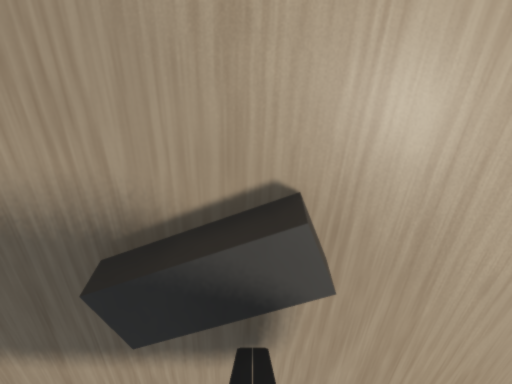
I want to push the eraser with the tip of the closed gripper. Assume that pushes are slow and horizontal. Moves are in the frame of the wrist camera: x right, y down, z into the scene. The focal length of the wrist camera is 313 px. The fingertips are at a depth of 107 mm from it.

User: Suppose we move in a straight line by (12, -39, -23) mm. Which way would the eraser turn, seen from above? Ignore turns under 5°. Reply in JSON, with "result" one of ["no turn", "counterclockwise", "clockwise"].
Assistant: {"result": "counterclockwise"}
